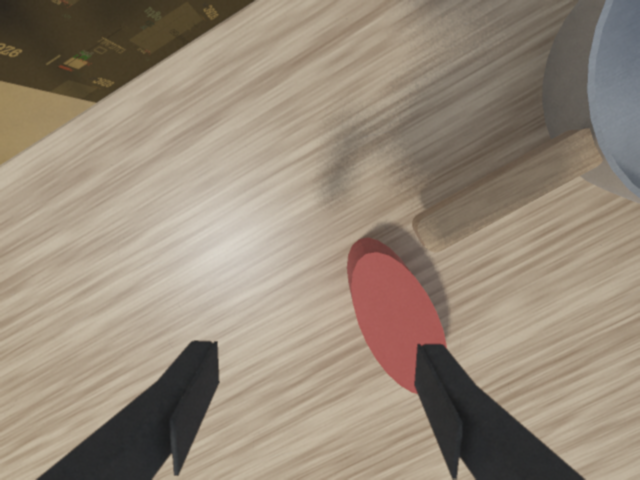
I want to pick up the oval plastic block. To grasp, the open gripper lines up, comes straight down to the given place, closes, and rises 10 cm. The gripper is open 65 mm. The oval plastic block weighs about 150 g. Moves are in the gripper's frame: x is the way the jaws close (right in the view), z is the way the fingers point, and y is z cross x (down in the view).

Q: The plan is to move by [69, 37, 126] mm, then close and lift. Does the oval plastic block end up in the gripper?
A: No.

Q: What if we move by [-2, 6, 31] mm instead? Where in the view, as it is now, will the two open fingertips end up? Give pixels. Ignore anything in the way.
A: [234, 335] and [392, 337]

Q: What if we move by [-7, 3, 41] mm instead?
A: [227, 318] and [377, 320]

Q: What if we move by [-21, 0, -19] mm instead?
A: [129, 394] and [357, 397]

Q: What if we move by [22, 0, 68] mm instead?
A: [297, 292] and [426, 294]

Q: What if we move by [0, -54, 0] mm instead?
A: [211, 197] and [427, 200]

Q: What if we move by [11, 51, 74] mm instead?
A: [277, 375] and [396, 377]
